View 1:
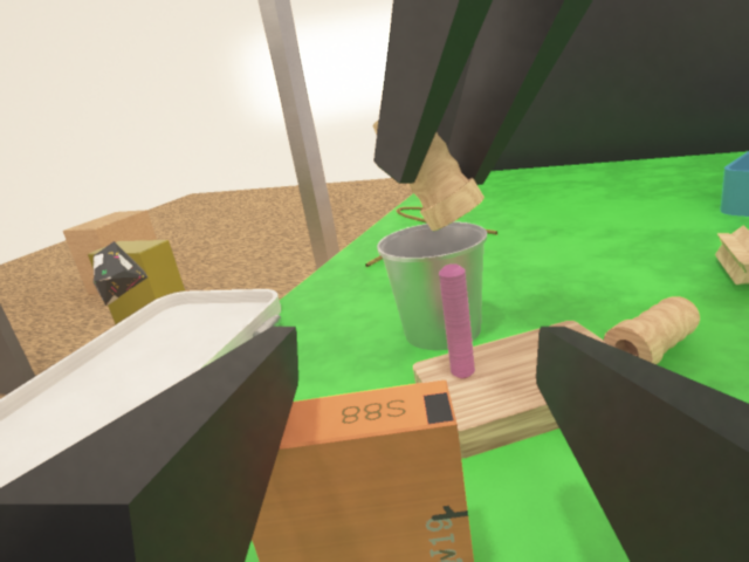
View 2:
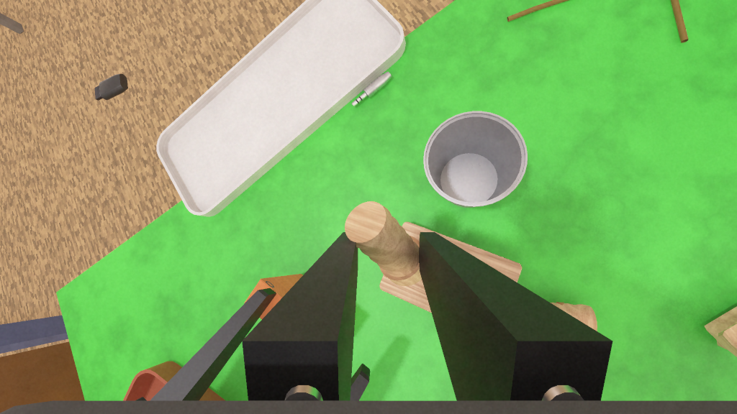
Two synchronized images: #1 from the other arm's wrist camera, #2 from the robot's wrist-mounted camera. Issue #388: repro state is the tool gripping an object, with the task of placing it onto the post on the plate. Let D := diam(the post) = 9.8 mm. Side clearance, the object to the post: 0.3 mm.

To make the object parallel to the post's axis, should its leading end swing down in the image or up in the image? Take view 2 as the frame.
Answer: up
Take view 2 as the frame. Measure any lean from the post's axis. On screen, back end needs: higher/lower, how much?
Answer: Lower, 22°
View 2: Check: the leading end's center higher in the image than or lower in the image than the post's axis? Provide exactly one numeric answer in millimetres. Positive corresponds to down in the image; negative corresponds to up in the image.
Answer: 4.1
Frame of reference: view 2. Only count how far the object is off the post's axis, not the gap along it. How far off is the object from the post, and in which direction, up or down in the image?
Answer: 4.1 mm down
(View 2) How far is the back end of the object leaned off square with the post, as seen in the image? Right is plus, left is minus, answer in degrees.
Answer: -14°
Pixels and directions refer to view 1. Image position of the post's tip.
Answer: x=451, y=266
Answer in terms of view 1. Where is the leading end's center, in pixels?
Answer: x=457, y=214
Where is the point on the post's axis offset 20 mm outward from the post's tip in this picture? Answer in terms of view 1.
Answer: x=445, y=214
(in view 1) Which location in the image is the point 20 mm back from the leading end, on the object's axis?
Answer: x=427, y=166
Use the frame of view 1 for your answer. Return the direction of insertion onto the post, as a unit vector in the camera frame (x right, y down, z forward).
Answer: [0.15, 0.91, 0.38]
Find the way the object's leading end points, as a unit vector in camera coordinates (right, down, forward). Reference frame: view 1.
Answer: [0.55, 0.82, 0.16]
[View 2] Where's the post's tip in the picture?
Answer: x=408, y=254
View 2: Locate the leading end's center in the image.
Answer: x=407, y=263
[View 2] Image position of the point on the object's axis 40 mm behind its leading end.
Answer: x=367, y=223
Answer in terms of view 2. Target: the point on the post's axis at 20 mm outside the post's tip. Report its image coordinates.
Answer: x=402, y=254
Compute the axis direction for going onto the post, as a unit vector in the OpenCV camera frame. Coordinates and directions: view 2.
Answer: [0.25, 0.15, 0.96]
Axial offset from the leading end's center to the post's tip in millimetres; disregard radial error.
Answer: 20.0 mm
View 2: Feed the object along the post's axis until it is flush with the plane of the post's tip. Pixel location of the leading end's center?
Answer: x=412, y=262
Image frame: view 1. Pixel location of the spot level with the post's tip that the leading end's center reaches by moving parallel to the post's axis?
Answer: x=463, y=267
